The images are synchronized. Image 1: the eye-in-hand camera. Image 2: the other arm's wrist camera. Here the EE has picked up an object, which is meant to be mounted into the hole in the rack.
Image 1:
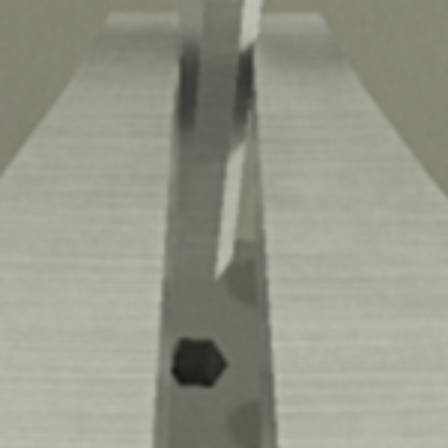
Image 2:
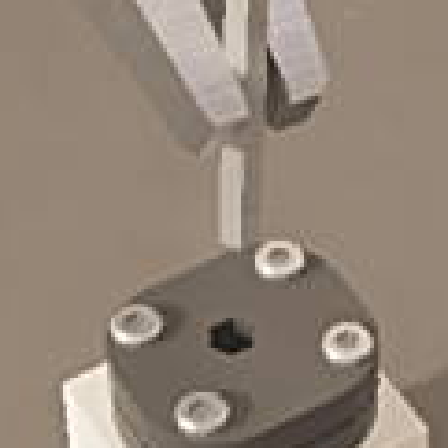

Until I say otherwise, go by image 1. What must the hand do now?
Swing the object's rear end 3.7 degrees right, pivoting on its leading end. Shift the object 1.7 mm right. Then guide it straight in.
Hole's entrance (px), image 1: (195,362)
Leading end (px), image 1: (199,259)
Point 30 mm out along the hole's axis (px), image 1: (240,164)
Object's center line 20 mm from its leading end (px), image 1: (212,109)
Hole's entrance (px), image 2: (232,336)
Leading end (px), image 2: (239,235)
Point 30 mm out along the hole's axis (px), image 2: (223,162)
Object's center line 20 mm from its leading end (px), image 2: (243,108)
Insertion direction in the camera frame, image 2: [-0.05, 0.74, 0.67]
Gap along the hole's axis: 16.9 mm
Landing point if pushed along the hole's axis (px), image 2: (243,330)
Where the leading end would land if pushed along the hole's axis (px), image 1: (177,362)
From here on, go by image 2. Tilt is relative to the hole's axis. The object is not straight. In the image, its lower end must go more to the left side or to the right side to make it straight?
right
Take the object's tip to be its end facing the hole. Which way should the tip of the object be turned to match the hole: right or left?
Right
